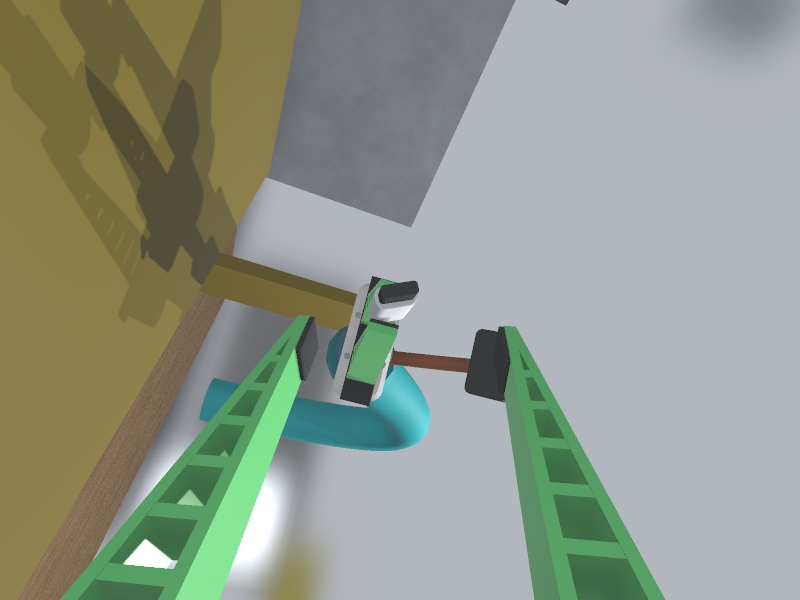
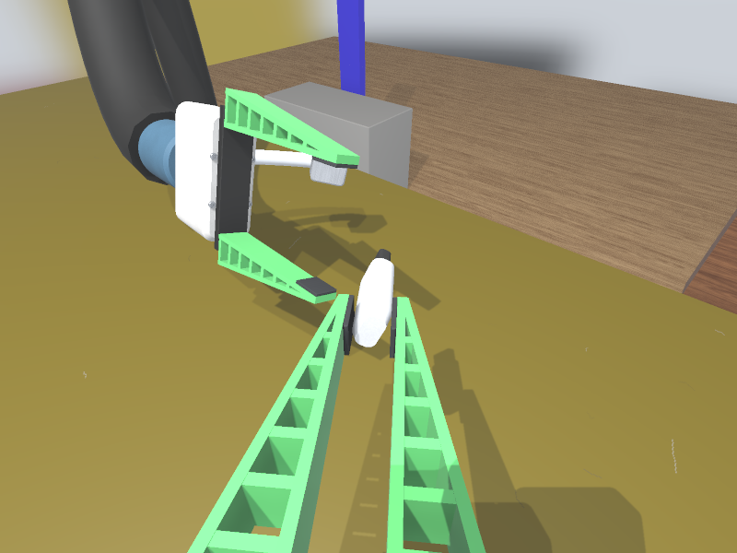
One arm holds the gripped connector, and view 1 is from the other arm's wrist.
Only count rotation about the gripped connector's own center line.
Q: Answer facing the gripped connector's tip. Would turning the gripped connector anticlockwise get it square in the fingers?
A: No
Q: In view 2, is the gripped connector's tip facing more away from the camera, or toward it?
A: Away
